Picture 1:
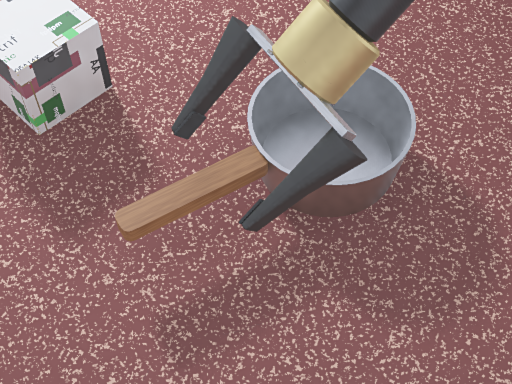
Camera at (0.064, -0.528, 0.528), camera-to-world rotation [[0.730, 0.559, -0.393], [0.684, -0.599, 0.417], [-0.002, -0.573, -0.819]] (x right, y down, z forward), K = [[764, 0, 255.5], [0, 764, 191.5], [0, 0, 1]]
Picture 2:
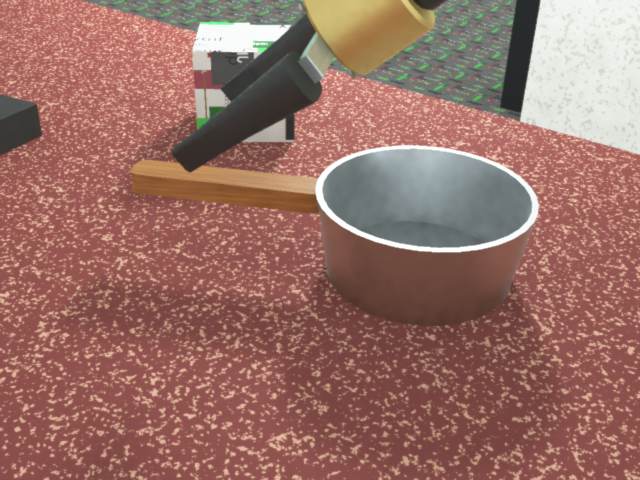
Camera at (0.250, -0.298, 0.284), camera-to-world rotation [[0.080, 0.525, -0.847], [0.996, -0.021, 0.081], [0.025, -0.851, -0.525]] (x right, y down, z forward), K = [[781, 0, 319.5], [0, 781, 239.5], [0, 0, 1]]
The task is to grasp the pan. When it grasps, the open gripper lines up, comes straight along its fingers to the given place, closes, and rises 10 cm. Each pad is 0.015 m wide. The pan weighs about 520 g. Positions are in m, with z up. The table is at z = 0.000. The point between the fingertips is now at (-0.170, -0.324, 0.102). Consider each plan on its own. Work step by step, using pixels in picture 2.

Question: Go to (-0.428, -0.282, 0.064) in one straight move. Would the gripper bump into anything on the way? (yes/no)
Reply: Path of the gripper's tip: (207, 125) to (270, 48)
Height above the table: 0.102 m to 0.064 m
After 0.155 m, a finger hits the box at (268, 52).
Answer: yes

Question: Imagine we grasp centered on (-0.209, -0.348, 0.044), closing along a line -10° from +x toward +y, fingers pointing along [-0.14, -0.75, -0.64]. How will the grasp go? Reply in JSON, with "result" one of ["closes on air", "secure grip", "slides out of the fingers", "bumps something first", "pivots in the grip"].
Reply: Open fingertips: (159, 216) and (193, 156)
Their height above the table: 0.044 m
Way in: clear.
The fingers overlap it by 0.023 m from their tips.
Width at the pads: 0.023 m
Once gripped, the pads press on it head-on.
Weight: about 520 g
Center of mass: (407, 239)
That's more twist than the pads can resist.
Answer: {"result": "pivots in the grip"}

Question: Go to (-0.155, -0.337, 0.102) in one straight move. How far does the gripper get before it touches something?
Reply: Path of the gripper's tip: (207, 125) to (183, 136)
Height above the table: 0.102 m to 0.102 m
Nothing is in the way.
Answer: All the way
